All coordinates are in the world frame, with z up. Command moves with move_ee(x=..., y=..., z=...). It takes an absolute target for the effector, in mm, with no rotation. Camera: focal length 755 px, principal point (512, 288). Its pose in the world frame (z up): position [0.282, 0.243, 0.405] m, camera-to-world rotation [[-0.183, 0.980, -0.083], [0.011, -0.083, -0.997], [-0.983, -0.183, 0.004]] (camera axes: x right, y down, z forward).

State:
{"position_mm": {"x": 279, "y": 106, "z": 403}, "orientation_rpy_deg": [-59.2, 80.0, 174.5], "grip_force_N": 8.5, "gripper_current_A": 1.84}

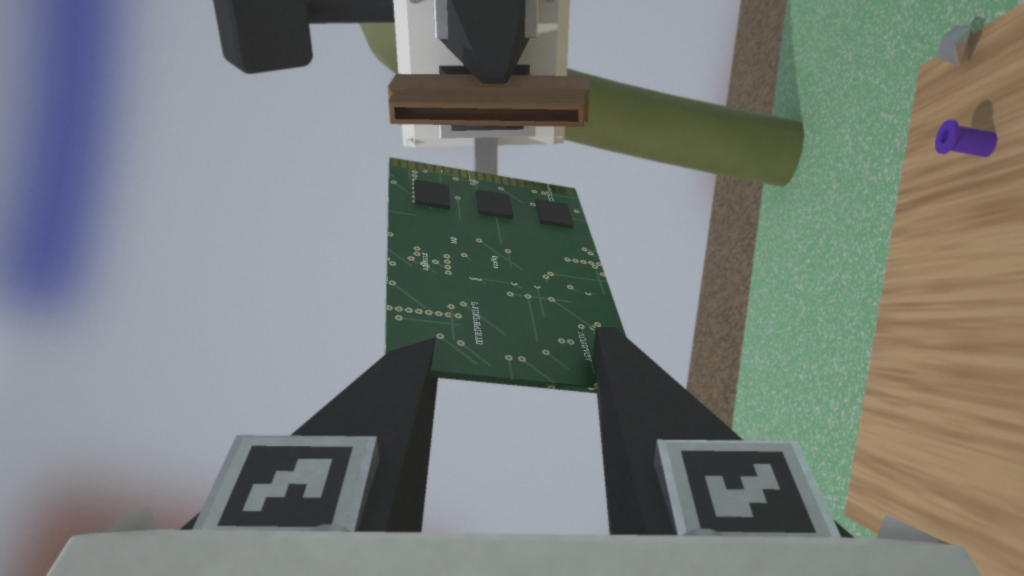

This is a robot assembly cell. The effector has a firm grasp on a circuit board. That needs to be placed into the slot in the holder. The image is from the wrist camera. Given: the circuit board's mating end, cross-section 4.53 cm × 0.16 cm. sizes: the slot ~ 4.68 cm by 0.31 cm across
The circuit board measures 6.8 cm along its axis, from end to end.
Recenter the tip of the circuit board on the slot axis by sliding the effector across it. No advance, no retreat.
move_ee(x=272, y=111, z=405)
